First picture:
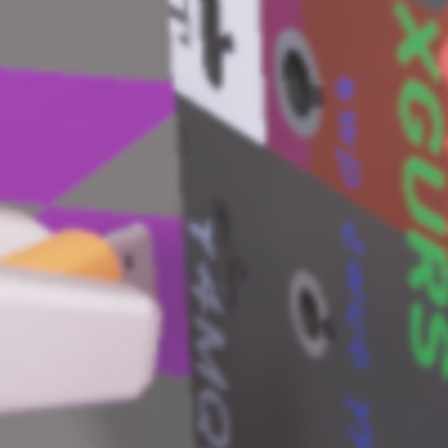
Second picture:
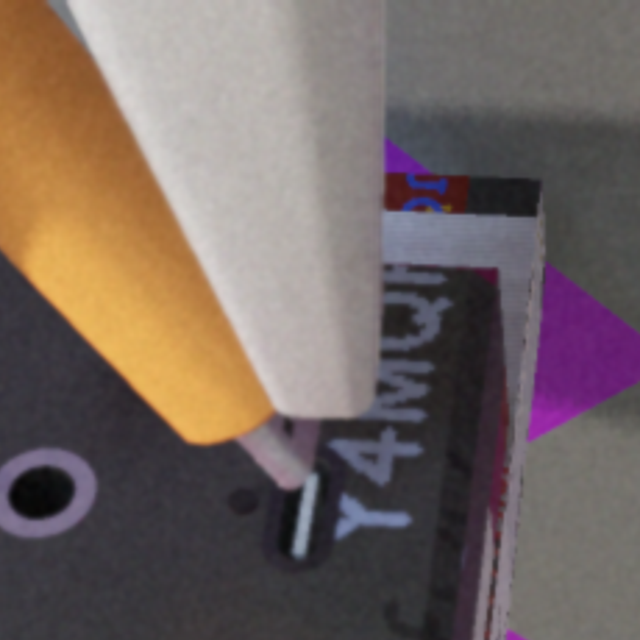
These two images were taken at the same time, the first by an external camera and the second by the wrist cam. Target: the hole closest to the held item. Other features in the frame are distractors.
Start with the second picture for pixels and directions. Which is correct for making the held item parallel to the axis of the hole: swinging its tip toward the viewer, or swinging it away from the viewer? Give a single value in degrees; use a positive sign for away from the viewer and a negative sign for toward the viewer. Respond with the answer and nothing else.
10
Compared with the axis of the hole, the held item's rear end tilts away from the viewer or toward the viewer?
Away
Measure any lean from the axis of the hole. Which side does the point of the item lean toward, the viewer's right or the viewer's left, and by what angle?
The viewer's right, 23°
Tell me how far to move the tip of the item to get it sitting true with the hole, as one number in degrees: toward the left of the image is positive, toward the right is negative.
23°
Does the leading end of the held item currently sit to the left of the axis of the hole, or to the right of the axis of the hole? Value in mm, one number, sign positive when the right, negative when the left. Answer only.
1
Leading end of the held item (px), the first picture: [145, 268]
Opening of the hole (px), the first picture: [223, 255]
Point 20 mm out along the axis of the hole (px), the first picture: [14, 293]
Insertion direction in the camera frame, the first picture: [0.94, -0.13, 0.31]
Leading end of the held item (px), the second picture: [303, 439]
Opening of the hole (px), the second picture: [304, 506]
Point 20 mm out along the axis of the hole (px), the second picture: [256, 308]
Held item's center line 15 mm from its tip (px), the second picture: [167, 287]
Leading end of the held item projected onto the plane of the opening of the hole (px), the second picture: [318, 504]
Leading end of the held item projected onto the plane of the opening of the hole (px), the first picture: [219, 254]
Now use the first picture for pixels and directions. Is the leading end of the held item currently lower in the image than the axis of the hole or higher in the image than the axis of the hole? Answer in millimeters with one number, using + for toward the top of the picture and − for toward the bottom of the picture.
0
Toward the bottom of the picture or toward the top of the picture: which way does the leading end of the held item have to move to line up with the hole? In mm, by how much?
0 mm
